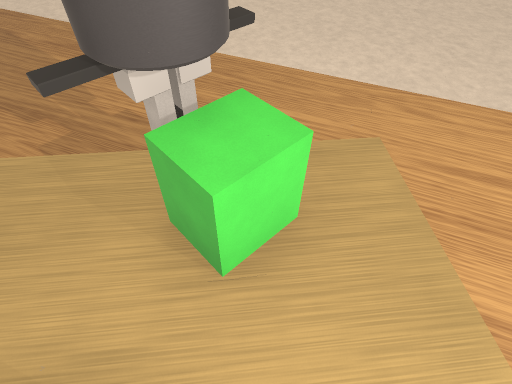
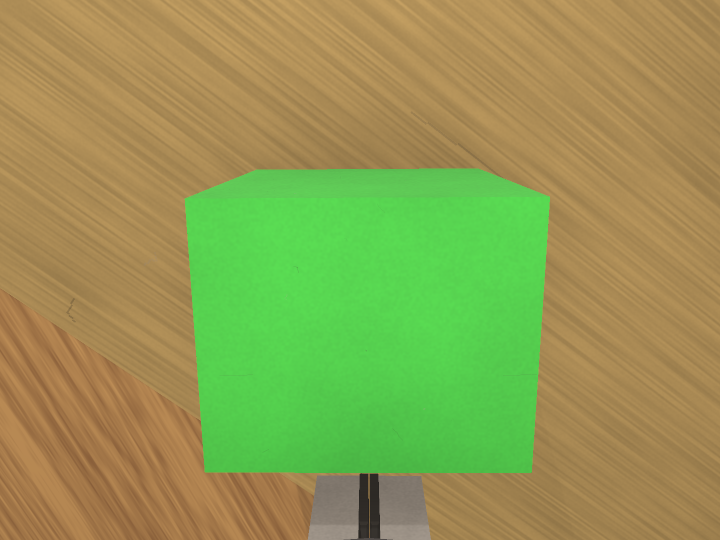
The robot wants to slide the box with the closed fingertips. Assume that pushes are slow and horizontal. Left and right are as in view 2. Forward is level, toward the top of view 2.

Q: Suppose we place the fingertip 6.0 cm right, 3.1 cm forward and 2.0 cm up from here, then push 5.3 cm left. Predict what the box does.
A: It slides, and turns clockwise by about 30° (seen from above).
